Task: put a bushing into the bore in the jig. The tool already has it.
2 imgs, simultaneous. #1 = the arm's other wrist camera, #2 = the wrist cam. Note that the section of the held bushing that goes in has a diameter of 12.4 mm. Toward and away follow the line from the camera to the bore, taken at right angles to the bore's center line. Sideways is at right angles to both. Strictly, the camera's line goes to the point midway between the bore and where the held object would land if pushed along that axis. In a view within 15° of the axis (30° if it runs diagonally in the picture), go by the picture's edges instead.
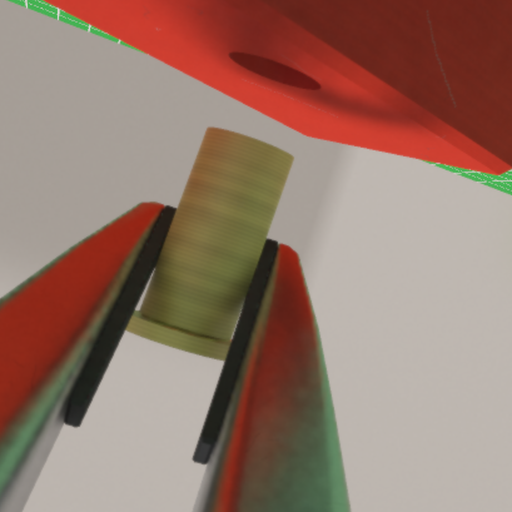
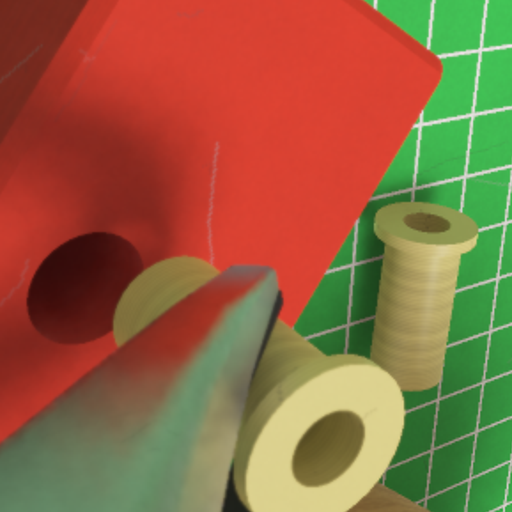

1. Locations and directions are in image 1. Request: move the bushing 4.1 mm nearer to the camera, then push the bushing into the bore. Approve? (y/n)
Yes. It's already straight, so go ahead.
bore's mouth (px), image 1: [275, 71]
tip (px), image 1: [250, 143]
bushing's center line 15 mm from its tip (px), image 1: [213, 248]
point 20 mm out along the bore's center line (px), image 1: [224, 213]
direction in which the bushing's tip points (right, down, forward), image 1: [0.30, -0.94, 0.18]
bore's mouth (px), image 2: [87, 289]
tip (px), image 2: [170, 311]
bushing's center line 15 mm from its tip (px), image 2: [250, 380]
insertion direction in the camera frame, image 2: [-0.70, -0.39, 0.60]
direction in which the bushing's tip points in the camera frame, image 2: [-0.68, -0.40, 0.61]
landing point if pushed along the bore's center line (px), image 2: [123, 272]
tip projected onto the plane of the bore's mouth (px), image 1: [274, 77]
